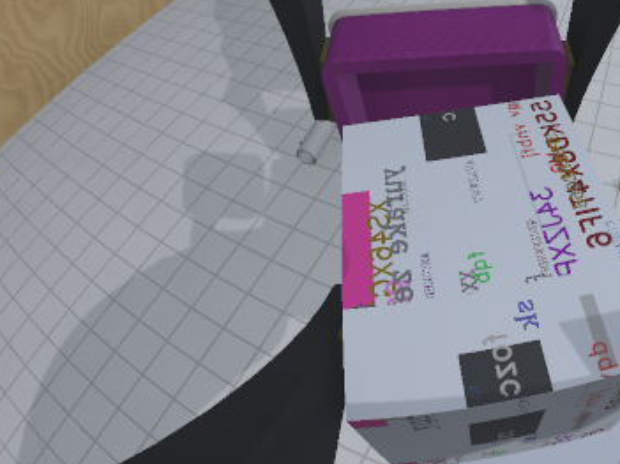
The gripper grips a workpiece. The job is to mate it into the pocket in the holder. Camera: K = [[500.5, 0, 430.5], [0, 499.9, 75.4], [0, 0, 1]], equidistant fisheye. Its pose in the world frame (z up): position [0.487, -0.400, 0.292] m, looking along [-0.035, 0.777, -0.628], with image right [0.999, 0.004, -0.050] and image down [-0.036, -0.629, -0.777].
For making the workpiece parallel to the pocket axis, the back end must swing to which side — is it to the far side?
yes

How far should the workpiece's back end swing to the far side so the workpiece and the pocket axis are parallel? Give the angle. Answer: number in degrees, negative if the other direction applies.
+7

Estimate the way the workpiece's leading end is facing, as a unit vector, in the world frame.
[-0.13, 0.99, -0.05]

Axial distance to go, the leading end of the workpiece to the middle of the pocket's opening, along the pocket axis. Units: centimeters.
2.09 cm

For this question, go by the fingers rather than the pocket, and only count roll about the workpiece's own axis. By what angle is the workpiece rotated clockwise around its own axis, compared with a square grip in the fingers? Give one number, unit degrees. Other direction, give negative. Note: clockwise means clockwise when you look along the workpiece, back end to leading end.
0

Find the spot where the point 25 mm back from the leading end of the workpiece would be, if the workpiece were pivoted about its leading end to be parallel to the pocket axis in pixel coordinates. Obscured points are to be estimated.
(460, 257)

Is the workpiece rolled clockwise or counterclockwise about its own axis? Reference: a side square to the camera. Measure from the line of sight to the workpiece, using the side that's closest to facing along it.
clockwise

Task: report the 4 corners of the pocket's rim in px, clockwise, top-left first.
(335, 74), (552, 62), (536, 186), (371, 194)

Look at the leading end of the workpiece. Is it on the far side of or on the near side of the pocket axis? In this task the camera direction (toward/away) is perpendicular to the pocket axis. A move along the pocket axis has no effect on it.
near side

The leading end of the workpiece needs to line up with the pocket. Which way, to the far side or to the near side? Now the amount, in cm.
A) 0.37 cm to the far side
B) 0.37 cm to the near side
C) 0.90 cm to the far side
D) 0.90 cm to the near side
A

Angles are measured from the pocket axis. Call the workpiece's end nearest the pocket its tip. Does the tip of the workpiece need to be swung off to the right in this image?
Yes.

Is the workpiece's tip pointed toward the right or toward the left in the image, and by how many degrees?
Toward the left, 7°

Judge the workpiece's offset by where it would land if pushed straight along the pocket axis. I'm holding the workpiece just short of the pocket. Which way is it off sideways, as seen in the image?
Right.

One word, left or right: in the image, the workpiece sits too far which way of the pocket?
right

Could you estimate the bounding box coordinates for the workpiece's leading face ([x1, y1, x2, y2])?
[342, 94, 558, 249]

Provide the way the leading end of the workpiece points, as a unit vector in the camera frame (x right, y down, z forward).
[-0.12, -0.58, 0.80]

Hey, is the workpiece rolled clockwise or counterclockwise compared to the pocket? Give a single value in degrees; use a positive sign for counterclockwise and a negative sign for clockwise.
0

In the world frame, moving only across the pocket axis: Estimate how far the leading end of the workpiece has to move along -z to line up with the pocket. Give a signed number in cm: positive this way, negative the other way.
+0.37

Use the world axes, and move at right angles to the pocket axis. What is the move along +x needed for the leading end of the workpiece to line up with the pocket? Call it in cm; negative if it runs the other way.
-0.23

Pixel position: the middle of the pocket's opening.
(449, 138)

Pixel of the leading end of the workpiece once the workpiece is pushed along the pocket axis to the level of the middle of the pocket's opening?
(456, 131)

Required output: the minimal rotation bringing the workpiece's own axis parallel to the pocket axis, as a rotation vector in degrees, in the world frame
[7, 1, -7]

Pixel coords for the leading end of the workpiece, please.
(458, 183)
